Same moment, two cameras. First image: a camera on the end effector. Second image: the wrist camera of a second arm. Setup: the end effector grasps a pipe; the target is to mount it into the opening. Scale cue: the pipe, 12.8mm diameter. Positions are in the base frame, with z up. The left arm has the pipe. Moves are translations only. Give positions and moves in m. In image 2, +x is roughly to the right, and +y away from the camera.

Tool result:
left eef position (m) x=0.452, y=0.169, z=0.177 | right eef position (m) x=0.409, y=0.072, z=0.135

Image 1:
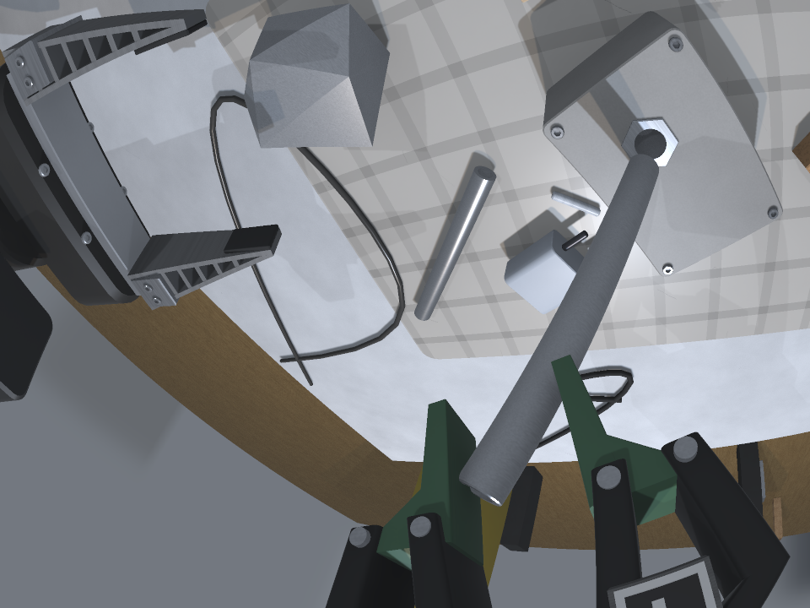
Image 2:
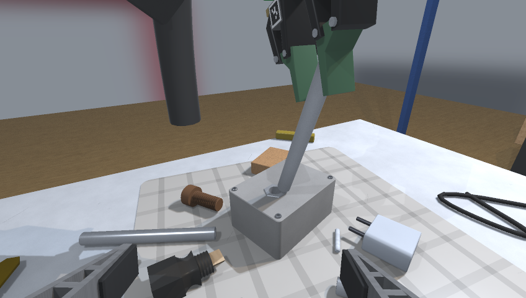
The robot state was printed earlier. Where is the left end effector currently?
x=0.452, y=0.169, z=0.177
